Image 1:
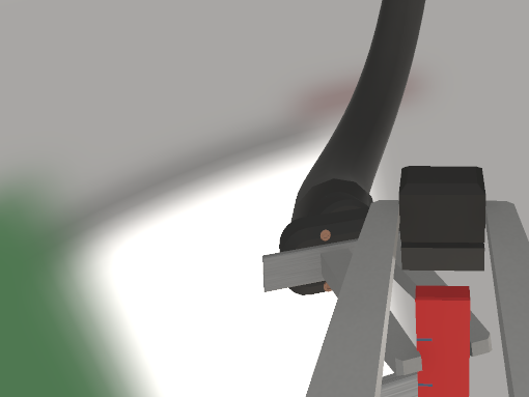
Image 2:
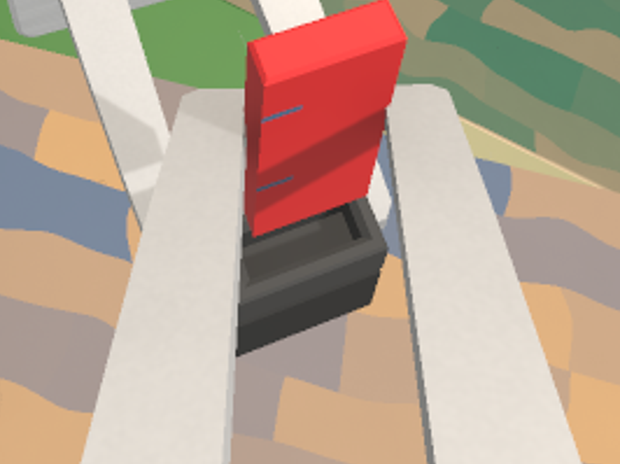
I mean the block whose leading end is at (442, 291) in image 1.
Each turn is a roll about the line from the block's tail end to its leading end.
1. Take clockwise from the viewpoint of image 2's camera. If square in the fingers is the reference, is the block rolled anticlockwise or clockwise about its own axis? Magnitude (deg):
20° anticlockwise
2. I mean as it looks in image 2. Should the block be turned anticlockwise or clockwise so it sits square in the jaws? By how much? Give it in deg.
20° clockwise
